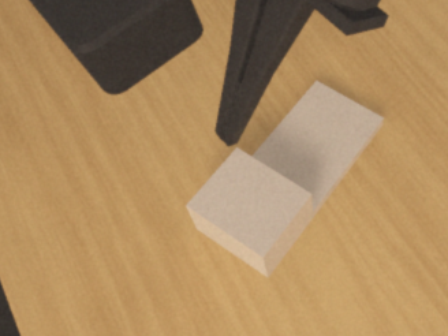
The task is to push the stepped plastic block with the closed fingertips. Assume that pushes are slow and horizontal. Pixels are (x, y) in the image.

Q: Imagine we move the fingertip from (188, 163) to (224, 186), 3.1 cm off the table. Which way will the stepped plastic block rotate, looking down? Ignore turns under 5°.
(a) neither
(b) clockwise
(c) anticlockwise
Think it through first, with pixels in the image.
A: In the image, it goes mostly right.
The center of mass is at (273, 189). Projected to the push's height, it's at (271, 177).
The push's line passes below the center of mass.
Pushing right, below the center of mass, turns it counterclockwise.
Answer: c
